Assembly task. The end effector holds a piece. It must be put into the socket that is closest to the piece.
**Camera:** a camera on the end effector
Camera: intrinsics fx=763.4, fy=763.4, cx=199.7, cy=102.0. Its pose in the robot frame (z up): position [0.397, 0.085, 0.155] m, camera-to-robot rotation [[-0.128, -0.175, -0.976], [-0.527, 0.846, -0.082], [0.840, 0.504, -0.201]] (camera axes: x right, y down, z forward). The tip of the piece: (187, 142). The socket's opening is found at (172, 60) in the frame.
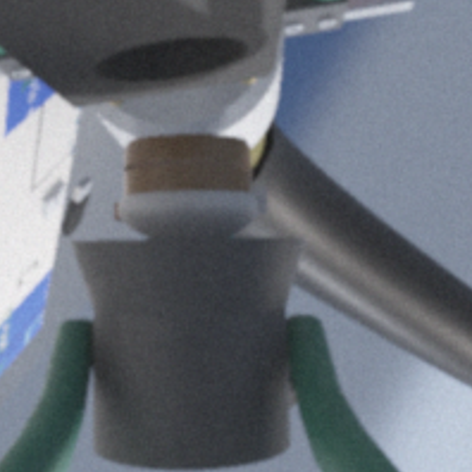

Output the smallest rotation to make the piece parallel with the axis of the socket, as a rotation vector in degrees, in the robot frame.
[8, 0, 0]
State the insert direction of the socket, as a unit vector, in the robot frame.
[0.00, -0.75, -0.66]
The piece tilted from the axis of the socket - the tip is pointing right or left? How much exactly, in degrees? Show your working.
Tip at (187, 142)
30 mm back along its center line: (190, 320)
If it were straight, that would be at (214, 318)
The difference has a component of 24.4 px left
At about 6.01 px/mm, that's 24.4 / 6.01 = 4.1 mm
Its back end leans asin(4.1 / 30) = 8° that way, so its tip points right
Answer: 8 degrees right
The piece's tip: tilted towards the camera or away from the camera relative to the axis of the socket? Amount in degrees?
1 degree towards
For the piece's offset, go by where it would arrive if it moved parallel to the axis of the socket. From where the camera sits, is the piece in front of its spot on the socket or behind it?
behind
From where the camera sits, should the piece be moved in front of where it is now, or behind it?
in front
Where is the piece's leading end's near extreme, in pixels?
(186, 133)
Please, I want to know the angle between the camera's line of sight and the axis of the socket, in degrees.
75
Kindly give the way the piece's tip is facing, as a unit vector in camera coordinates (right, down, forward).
[-0.02, -0.98, 0.19]
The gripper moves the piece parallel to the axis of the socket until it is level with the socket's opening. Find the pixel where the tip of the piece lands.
(178, 80)
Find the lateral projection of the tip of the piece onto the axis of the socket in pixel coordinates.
(182, 129)
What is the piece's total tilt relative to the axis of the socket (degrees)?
8
